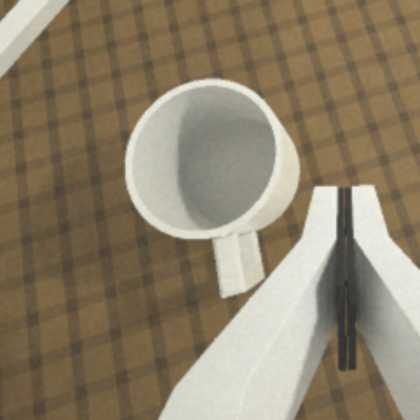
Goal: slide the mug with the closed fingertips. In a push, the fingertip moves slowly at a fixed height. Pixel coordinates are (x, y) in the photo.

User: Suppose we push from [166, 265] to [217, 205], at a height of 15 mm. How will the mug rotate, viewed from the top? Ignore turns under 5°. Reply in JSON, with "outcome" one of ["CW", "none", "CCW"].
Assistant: {"outcome": "none"}
